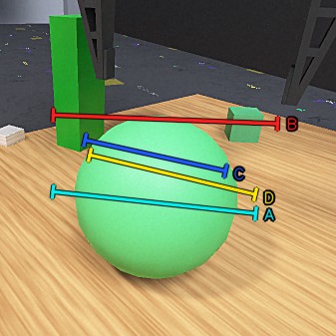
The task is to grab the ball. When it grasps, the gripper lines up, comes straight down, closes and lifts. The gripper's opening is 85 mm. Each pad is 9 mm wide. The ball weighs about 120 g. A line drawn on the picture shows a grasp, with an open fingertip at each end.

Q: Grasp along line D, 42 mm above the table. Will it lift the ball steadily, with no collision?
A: Yes.
